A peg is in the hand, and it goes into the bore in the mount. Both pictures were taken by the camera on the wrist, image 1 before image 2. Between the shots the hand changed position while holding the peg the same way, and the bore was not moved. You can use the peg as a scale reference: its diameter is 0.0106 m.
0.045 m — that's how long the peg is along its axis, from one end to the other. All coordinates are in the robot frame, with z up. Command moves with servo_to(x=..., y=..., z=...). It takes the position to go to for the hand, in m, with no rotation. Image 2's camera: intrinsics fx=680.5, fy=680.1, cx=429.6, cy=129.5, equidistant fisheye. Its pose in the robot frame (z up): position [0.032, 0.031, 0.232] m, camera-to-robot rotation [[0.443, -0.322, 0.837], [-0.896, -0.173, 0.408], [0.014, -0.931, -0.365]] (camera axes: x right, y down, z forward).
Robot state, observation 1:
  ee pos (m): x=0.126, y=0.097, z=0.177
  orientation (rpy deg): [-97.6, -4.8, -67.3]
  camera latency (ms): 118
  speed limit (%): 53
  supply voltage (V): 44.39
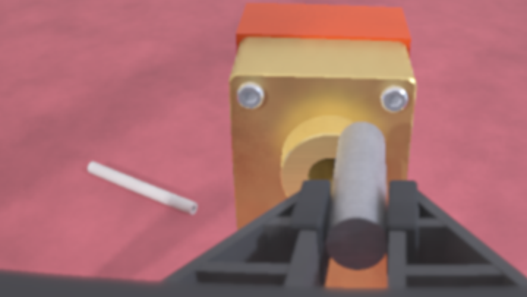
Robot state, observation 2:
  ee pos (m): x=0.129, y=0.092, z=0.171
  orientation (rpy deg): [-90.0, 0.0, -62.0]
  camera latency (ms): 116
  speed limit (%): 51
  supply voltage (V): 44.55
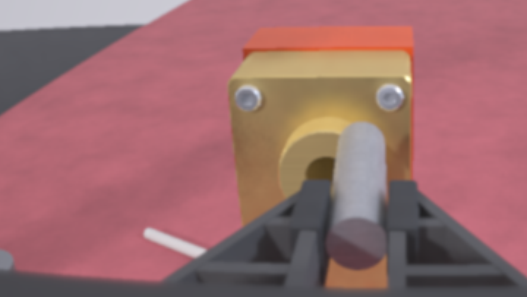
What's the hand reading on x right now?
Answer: 0.129 m

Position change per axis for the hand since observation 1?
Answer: x=0.003, y=-0.005, z=-0.006

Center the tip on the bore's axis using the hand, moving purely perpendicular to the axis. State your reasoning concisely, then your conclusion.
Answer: Now at x=0.129, y=0.092, z=0.171
Move by x=-0.004, y=0.008, z=-0.012
x: 0.129 - 0.004 = 0.125
y: 0.092 + 0.008 = 0.100
z: 0.171 - 0.012 = 0.159
So: servo_to(x=0.125, y=0.100, z=0.159)

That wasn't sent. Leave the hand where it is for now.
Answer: servo_to(x=0.129, y=0.092, z=0.171)

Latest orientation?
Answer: [-90.0, 0.0, -62.0]
